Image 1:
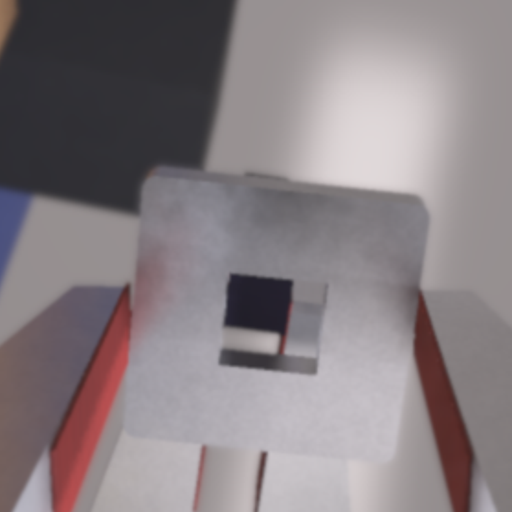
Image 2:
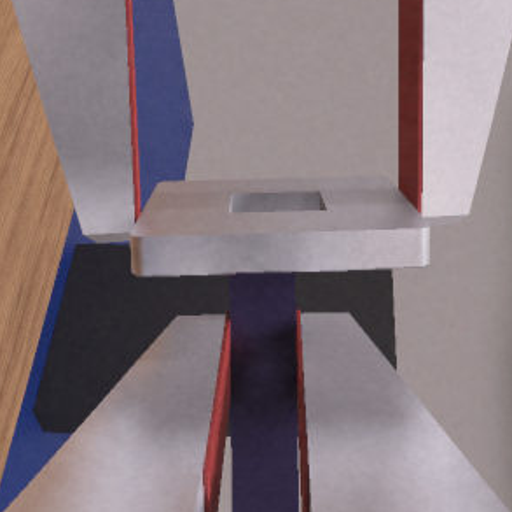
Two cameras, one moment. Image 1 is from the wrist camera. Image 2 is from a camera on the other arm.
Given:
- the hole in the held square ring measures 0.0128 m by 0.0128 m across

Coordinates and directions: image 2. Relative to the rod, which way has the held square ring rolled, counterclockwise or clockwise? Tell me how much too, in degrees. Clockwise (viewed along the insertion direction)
Counterclockwise, 2°
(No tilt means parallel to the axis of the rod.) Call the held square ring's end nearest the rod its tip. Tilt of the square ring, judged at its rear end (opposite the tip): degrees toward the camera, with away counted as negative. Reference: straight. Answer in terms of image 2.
12°
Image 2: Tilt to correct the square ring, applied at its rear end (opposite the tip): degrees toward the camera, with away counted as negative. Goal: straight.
-12°
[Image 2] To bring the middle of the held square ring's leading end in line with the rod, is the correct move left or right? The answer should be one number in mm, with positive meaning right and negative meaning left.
-2
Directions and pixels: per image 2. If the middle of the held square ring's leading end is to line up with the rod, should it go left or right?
Left
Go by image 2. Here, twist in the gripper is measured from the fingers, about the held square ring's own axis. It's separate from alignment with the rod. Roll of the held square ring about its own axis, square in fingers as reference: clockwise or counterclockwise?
Clockwise
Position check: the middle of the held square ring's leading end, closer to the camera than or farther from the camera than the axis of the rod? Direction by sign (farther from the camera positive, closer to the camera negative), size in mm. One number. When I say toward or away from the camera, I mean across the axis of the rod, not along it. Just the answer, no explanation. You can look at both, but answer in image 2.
0
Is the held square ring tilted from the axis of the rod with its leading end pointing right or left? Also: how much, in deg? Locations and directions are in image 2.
0°
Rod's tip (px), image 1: [258, 299]
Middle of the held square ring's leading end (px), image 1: [273, 308]
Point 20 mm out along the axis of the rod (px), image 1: [256, 337]
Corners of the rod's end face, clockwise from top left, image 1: [231, 263], [295, 272], [285, 335], [222, 326]
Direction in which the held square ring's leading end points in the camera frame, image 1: [0.01, -0.22, 0.98]
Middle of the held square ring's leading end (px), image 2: [277, 236]
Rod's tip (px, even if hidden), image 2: [263, 265]
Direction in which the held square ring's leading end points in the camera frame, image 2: [0.02, 0.99, 0.15]
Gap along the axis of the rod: 4 mm
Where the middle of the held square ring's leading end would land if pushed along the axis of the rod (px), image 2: [278, 264]
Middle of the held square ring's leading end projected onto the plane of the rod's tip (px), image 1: [273, 301]
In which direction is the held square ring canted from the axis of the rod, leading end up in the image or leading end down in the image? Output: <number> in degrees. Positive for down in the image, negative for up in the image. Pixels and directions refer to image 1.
-11
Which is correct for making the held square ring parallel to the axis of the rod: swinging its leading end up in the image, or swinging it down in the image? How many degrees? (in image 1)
Down, 11°
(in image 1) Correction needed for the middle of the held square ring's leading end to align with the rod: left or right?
Left
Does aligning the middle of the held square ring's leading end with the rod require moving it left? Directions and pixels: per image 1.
Yes
